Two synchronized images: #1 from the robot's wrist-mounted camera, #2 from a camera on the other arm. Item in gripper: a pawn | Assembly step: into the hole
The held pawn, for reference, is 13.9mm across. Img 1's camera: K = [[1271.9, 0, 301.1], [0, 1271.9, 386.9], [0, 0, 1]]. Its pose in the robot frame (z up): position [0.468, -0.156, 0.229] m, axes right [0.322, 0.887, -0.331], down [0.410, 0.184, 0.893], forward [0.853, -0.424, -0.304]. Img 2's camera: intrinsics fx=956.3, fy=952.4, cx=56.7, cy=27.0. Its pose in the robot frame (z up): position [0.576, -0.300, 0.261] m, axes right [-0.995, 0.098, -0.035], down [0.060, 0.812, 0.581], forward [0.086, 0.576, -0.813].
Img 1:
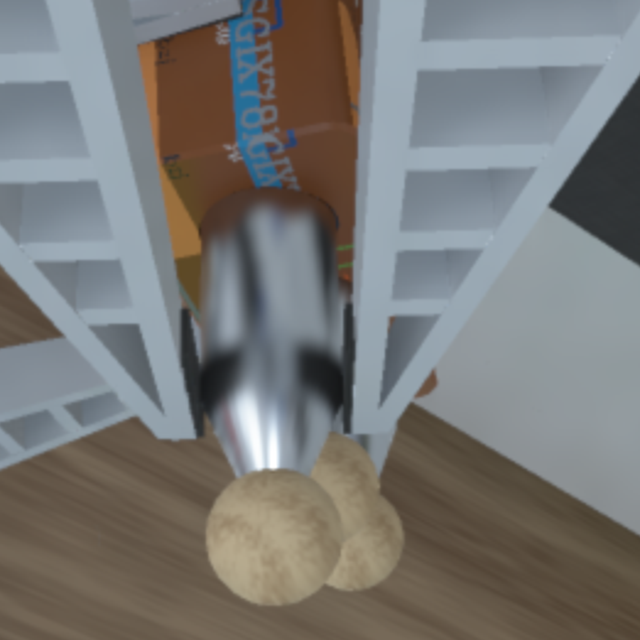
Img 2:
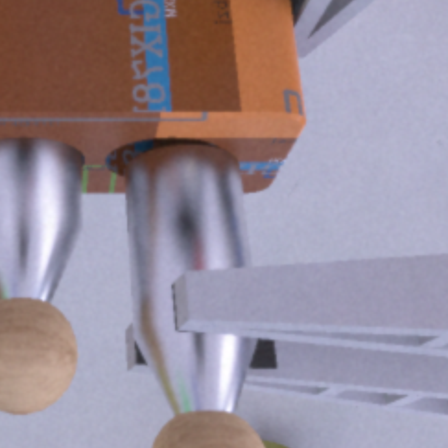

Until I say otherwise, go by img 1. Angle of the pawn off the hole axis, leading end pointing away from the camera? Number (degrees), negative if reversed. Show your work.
If it were straight, the pawn would be seen about 56° from end-on
It's seen about 56° from end-on
Its back end leans 56 - 56 = 0°
Final answer: 0
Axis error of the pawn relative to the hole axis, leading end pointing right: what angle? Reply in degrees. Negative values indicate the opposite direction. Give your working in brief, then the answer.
Leading end at [268, 223]
30 mm back along its center line: [273, 494]
If it were straight, that would be at [290, 494]
The difference has a component of 17.1 px left
At about 10.84 px/mm, that's 17.1 / 10.84 = 1.6 mm
Its back end leans asin(1.6 / 30) = 3° that way, so its leading end points right
Final answer: +3
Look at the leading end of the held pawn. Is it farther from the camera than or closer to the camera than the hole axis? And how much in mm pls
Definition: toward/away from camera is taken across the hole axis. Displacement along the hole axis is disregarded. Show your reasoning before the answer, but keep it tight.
Img 1: leading end at [268, 223], hole at [269, 230]
Img 2: leading end at [181, 165], hole at [165, 160]
Let g be the gap along the axis, d the offset away from img 1's camera, and s the offset to the right in img 1
s ≈ 0.0 mm
In img 1 it looks -0.7 mm out along the axis: 0.83 g + 0.55 d = -0.7
In img 2 it looks 1.8 mm across the axis (right is positive): -0.95 d - 0.32 s = 1.8
Solving: g = 0.4 mm, d = -1.9 mm
Final answer: 1.9 mm closer
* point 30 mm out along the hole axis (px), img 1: [291, 497]
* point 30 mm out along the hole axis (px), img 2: [181, 426]
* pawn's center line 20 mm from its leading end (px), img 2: [196, 332]
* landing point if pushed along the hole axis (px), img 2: [180, 161]
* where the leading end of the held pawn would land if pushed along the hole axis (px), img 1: [268, 219]
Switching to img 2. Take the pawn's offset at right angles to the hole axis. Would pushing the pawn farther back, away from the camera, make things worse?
Yes
